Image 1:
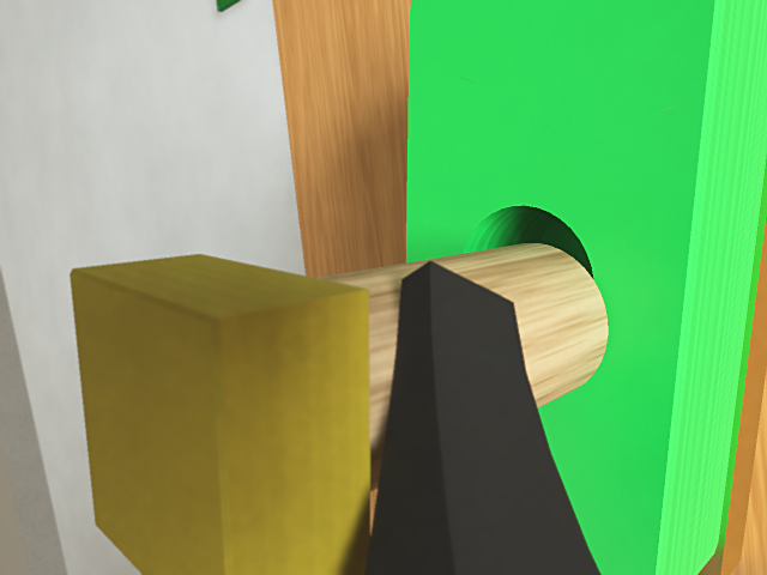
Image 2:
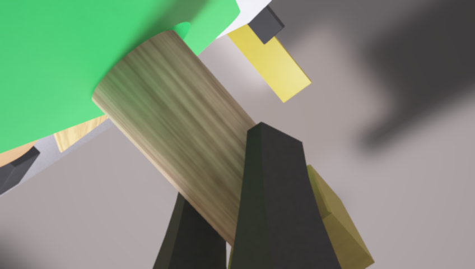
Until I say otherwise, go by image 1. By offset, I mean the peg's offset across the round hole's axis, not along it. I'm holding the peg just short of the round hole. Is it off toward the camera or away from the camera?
It's off toward the camera.

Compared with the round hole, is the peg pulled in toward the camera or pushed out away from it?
Pulled in

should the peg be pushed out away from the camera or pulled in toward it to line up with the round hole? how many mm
pushed out away from the camera, 0.7 mm

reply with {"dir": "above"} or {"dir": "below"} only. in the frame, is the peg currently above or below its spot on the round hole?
{"dir": "below"}

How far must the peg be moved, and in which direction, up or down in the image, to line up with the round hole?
6.6 mm up
